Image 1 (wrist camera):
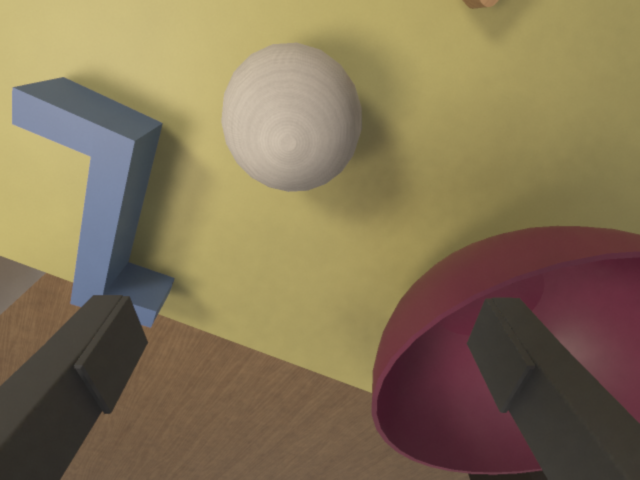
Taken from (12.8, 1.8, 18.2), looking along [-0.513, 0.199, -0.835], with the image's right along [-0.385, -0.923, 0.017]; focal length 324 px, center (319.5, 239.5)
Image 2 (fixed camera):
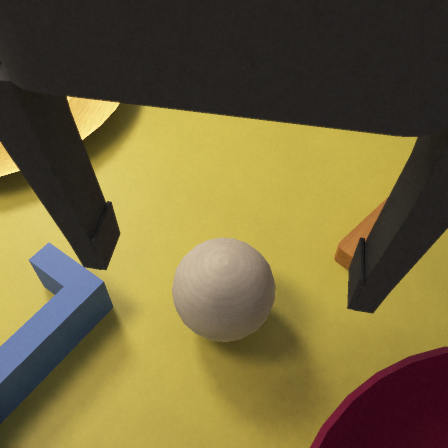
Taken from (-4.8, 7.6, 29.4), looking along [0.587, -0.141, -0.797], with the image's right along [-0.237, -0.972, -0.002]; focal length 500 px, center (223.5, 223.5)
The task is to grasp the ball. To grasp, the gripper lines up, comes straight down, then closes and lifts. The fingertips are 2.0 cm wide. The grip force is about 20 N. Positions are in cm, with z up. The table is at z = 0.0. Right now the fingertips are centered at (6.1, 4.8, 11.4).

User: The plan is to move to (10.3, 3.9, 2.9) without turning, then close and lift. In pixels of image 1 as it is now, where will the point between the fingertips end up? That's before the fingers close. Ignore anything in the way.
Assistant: (293, 109)

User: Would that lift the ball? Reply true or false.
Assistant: true
